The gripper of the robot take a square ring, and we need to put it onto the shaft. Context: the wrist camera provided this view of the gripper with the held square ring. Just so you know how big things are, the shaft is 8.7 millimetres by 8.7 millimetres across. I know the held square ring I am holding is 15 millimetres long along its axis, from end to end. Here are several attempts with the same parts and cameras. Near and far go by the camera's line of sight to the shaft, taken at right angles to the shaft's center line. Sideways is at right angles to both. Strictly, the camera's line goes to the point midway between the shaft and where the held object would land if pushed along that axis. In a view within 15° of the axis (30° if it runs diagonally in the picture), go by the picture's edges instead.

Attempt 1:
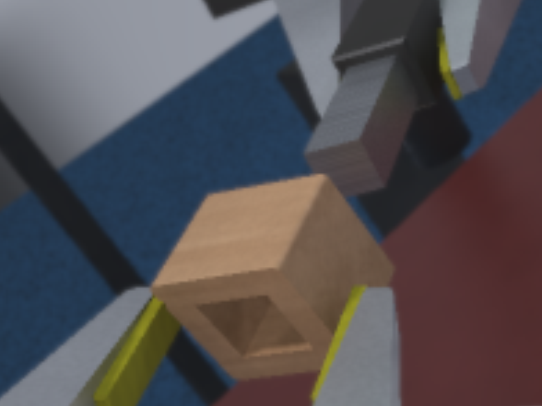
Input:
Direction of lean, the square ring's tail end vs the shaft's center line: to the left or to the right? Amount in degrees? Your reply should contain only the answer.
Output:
1.7° left
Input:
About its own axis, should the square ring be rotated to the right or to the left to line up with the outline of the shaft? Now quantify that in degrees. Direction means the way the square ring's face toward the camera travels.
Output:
2.1° right
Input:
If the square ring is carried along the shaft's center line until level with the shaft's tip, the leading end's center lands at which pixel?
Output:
(335, 162)
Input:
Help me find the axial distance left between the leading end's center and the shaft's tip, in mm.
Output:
15.8

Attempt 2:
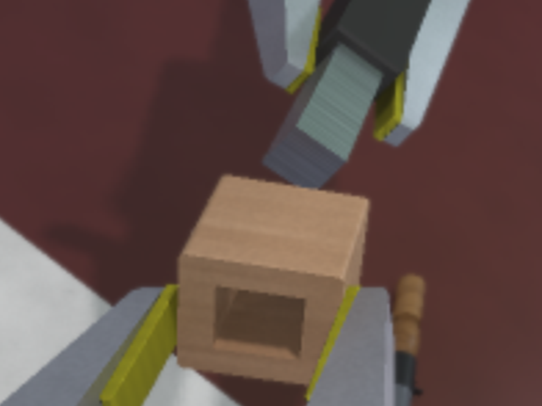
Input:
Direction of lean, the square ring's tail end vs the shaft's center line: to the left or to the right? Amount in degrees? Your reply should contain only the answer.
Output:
1.9° right
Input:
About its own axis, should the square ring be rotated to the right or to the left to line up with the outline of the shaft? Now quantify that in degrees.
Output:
30.7° right
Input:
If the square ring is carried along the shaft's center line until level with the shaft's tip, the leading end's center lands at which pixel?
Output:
(328, 159)
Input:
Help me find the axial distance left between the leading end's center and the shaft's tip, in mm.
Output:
18.3

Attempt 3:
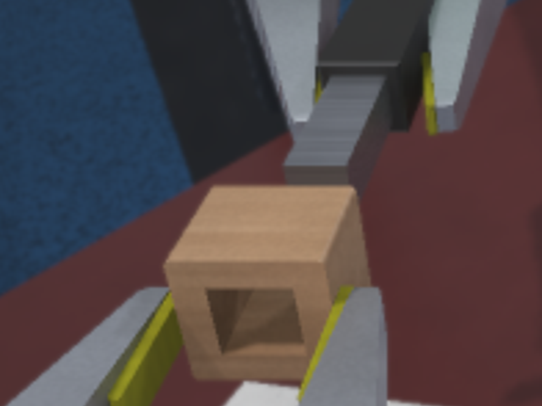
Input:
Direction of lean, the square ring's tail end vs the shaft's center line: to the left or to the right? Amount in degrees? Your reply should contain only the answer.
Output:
0.0°
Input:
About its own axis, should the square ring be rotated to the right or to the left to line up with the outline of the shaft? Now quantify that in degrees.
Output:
0.0°
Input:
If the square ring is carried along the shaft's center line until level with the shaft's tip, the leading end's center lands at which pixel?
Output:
(319, 191)
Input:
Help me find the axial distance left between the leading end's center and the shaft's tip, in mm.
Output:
11.4

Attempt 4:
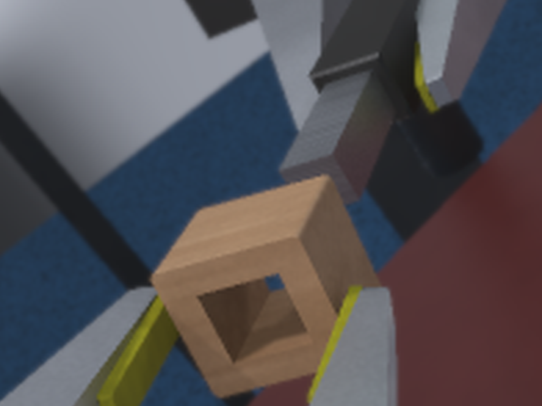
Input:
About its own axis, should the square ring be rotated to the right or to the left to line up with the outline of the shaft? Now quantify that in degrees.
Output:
3.6° left
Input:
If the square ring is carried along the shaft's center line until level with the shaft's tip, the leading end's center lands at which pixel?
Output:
(328, 172)
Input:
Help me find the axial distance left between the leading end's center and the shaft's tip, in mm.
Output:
17.8
